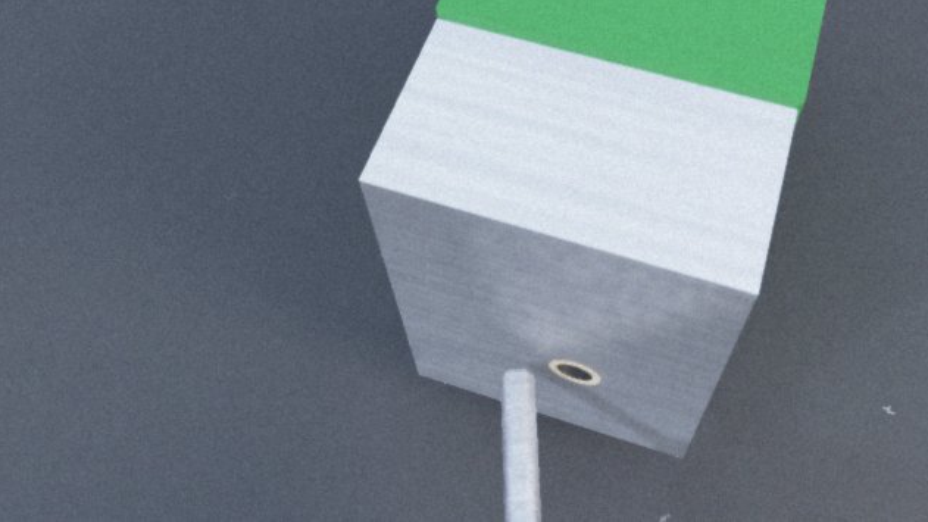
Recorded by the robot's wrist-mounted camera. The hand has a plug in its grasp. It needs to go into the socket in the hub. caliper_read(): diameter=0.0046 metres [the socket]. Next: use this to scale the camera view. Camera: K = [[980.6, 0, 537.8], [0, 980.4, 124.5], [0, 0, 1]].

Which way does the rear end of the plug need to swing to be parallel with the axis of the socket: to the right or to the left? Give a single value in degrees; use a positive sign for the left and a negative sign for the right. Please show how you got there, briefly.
Tip at (517, 373)
10 mm back along its center line: (520, 458)
If it were straight, that would be at (489, 454)
The difference has a component of 30.7 px to the right
At about 8.84 px/mm, that's 30.7 / 8.84 = 3.5 mm
Its rear end leans asin(3.5 / 10) = 20° that way, so its tip points to the left
Answer: 20
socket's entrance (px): (574, 372)
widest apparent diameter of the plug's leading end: 23 px
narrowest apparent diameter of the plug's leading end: 9 px
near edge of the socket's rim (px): (576, 366)
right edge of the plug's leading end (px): (528, 373)
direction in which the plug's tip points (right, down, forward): [-0.05, -0.81, 0.58]
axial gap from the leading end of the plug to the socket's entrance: 2.3 mm
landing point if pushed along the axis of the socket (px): (523, 355)
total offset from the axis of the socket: 6.5 mm
